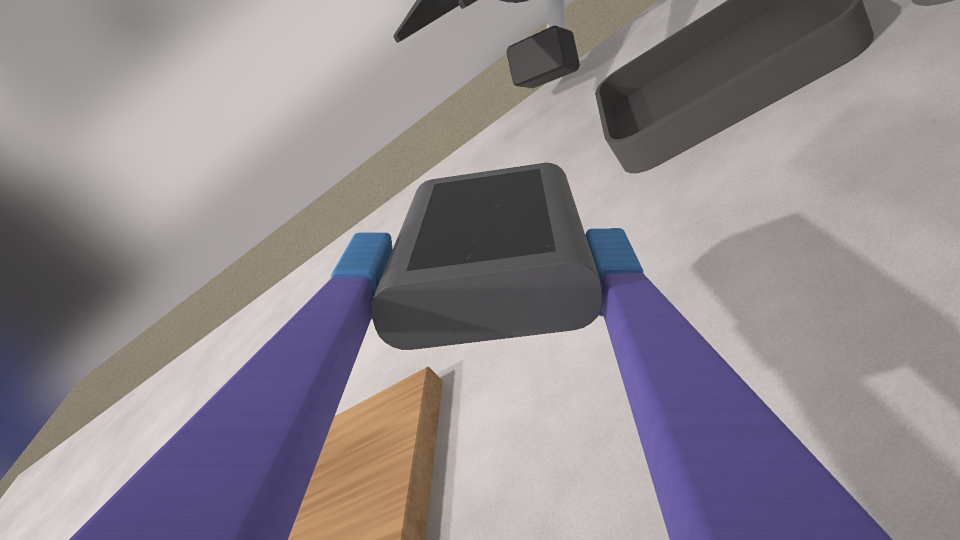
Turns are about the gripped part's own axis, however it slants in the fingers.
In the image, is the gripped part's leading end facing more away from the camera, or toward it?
Away
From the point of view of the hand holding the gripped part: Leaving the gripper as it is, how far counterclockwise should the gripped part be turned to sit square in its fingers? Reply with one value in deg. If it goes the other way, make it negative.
-7
